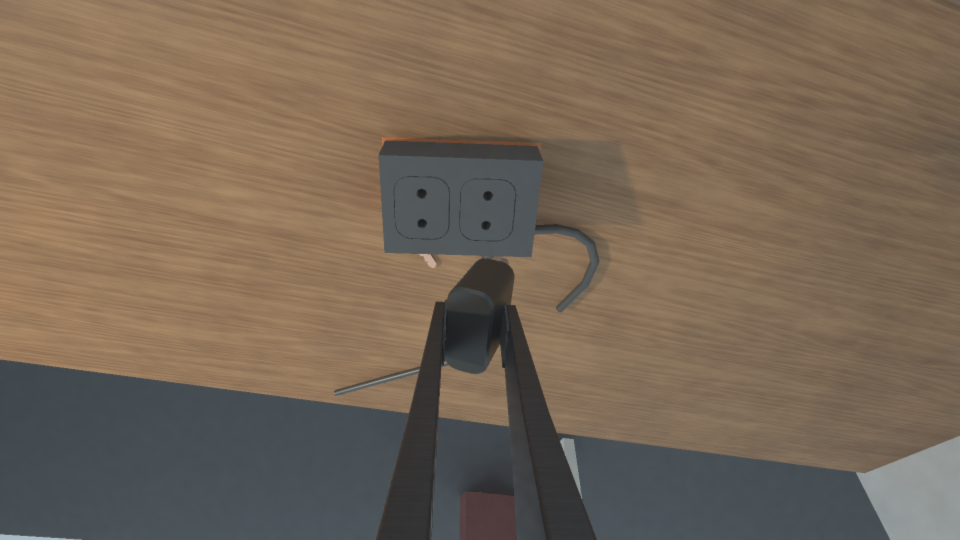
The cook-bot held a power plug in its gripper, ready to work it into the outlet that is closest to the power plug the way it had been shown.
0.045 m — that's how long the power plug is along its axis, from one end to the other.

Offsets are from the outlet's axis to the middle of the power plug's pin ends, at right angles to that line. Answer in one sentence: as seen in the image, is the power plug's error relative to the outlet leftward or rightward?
Its error is rightward.

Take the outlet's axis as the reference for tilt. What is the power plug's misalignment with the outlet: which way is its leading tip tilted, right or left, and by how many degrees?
Right, 18.7 degrees

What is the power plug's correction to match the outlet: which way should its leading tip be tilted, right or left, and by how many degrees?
Left, 18.7 degrees

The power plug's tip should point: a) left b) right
a

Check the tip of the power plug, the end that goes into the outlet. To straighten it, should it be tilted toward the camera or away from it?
Toward the camera

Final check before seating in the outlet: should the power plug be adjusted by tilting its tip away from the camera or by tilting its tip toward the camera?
It should be adjusted by tilting its tip 10.6° toward the camera.

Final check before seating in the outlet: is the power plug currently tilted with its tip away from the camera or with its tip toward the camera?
It is tilted with its tip 10.6° away from the camera.

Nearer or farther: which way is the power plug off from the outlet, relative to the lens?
Nearer

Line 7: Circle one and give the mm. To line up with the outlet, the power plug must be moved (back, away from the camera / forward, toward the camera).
Back, away from the camera, 5.0 mm
